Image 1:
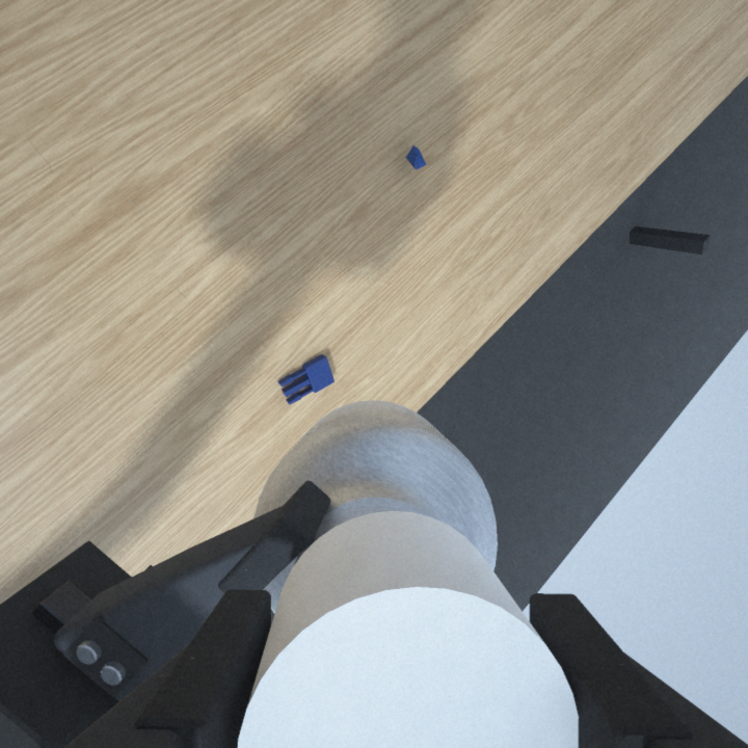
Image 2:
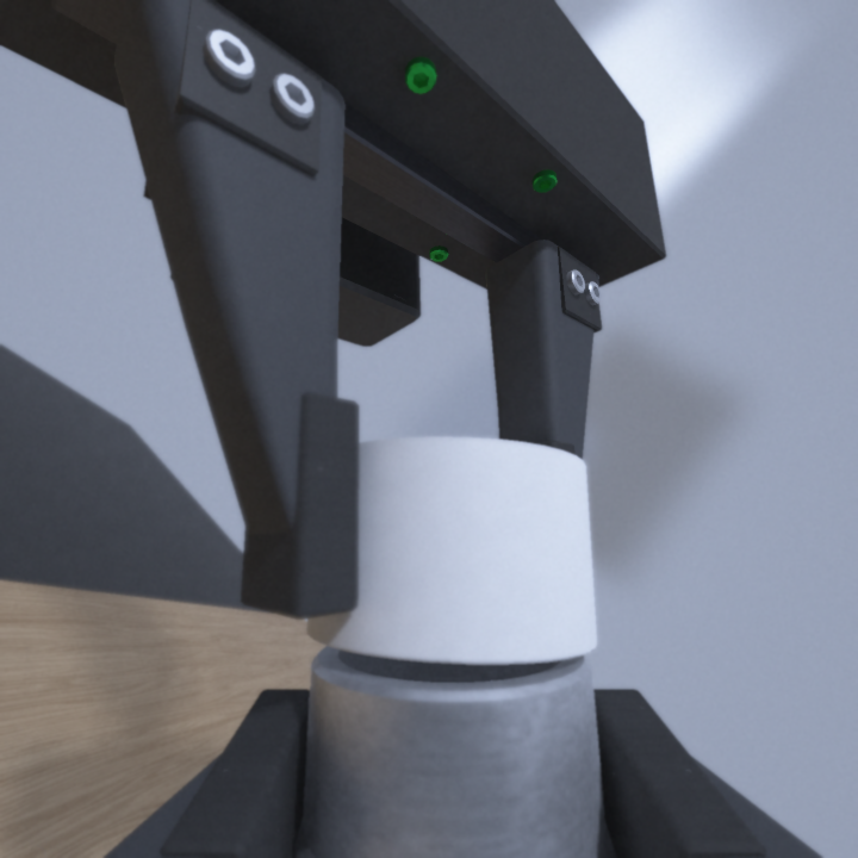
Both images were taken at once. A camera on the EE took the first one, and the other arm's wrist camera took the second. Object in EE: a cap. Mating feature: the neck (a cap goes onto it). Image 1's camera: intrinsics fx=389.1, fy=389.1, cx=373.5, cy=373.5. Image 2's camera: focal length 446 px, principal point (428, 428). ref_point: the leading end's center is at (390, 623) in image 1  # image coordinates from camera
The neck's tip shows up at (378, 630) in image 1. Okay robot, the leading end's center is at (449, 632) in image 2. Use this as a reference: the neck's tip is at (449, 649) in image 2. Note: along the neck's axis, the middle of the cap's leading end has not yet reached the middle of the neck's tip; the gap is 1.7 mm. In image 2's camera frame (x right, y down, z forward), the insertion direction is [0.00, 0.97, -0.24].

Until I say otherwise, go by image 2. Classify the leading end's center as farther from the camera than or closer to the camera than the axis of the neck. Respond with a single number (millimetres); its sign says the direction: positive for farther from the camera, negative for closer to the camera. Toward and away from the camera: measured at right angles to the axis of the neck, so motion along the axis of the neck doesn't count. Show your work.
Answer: Image 2: leading end at (449, 632), neck at (449, 649)
Image 1: leading end at (390, 623), neck at (378, 630)
Let g be the gap along the axis, d the offset away from image 2's camera, and s the offset to the right in image 2
s ≈ 0.0 mm
In image 2 it looks 2.4 mm out along the axis: 0.98 g + 0.21 d = 2.4
In image 1 it looks 2.5 mm across the axis (right is positive): 0.72 d + 0.69 s = 2.5
Solving: g = 1.7 mm, d = 3.5 mm
Answer: 3.5

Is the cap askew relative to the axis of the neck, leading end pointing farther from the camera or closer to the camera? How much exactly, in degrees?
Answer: 2° closer

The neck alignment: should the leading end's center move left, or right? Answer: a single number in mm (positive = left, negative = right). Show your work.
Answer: Leading end at (449, 632), neck at (449, 649)
Gap along the axis ≈ 1.7 mm
Pushed straight on, it lands at (449, 644)
Its miss has a component of 0.0 px left
Scale that way ≈ 6.38 px/mm
Offset = 0.0 / 6.38 = 0.0 mm
Answer: 0.0

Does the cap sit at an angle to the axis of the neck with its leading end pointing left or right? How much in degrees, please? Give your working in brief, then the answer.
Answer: Leading end at (449, 632)
20 mm back along its center line: (451, 507)
If it were straight, that would be at (447, 507)
The difference has a component of 4.5 px right
At about 5.78 px/mm, that's 4.5 / 5.78 = 0.8 mm
Its tail end leans asin(0.8 / 20) = 2° that way, so its leading end points left
Answer: 2° left

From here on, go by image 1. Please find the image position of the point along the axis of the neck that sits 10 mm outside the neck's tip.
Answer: (379, 668)

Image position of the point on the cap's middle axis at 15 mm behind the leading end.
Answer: (401, 685)

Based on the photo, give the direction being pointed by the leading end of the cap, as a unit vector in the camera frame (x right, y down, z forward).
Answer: [-0.07, -0.02, 1.00]

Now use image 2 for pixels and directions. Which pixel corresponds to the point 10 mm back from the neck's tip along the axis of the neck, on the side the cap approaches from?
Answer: (448, 580)

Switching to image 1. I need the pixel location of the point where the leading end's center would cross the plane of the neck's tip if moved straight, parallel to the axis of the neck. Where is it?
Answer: (390, 617)

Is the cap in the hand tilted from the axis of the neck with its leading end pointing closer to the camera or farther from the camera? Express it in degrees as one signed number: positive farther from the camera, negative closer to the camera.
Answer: 0

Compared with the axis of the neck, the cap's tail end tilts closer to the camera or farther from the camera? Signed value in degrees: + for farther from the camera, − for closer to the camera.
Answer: 0
